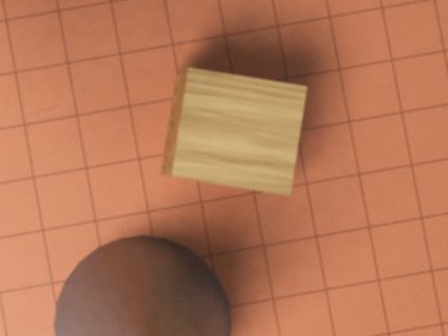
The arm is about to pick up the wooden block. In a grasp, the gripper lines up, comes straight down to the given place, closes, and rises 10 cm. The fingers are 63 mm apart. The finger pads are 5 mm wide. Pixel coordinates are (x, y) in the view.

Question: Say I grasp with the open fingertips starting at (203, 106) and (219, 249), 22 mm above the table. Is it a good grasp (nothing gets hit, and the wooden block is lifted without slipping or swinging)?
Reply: No.
